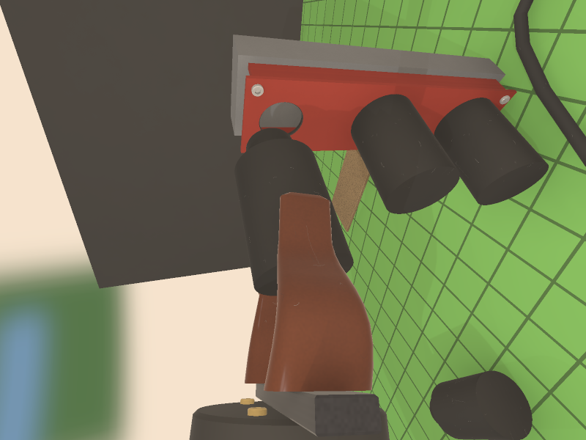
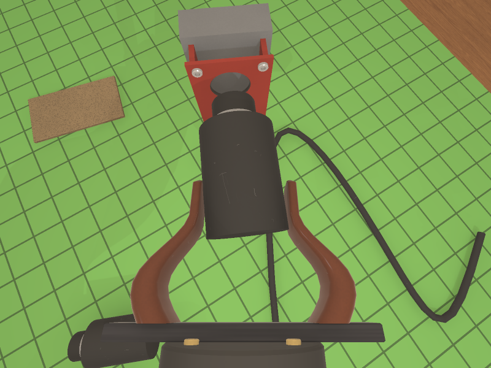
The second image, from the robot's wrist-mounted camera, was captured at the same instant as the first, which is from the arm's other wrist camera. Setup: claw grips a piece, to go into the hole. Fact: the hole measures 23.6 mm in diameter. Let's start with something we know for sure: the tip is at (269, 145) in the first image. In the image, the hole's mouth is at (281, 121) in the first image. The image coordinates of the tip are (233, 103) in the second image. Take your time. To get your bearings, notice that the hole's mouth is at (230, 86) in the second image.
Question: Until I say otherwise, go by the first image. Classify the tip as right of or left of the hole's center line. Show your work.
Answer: Tip at (269, 145), hole at (281, 121)
Gap along the axis ≈ 18.3 mm
Pushed straight in, it lands at (262, 120)
Its miss has a component of 17.9 px left
Scale that way ≈ 1.87 px/mm
Offset = 17.9 / 1.87 = 9.6 mm
Final answer: Left
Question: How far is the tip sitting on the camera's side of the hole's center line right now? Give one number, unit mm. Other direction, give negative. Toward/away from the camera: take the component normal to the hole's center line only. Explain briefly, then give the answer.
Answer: The first image: tip at (269, 145), hole at (281, 121)
The second image: tip at (233, 103), hole at (230, 86)
Let g be the gap along the axis, d the offset away from the first image's camera, and s the offset to the right in the first image
s ≈ -9.6 mm
In the first image it looks 9.0 mm out along the axis: 0.67 g + 0.74 d + 0.03 s = 9.0
In the second image it looks 0.4 mm across the axis (right is positive): -0.94 d + 0.35 s = 0.4
Solving: g = 18.3 mm, d = -4.0 mm
Final answer: +4.0
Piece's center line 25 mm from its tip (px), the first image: (279, 184)
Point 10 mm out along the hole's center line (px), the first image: (285, 134)
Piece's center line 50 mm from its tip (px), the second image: (243, 193)
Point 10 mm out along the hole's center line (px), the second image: (232, 100)
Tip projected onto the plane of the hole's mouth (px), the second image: (229, 74)
